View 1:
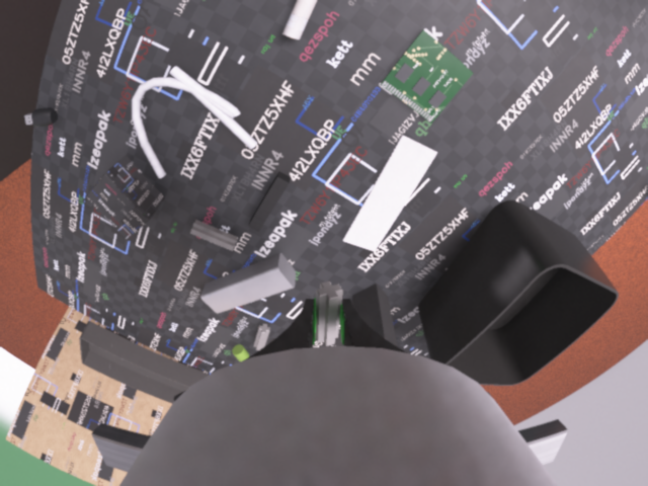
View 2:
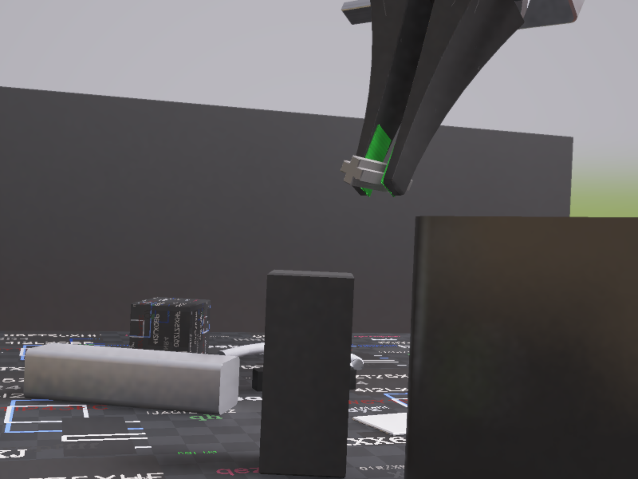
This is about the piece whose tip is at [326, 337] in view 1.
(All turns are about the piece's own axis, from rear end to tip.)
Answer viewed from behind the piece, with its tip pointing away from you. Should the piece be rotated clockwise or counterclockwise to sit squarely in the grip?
clockwise
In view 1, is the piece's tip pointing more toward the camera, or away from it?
away
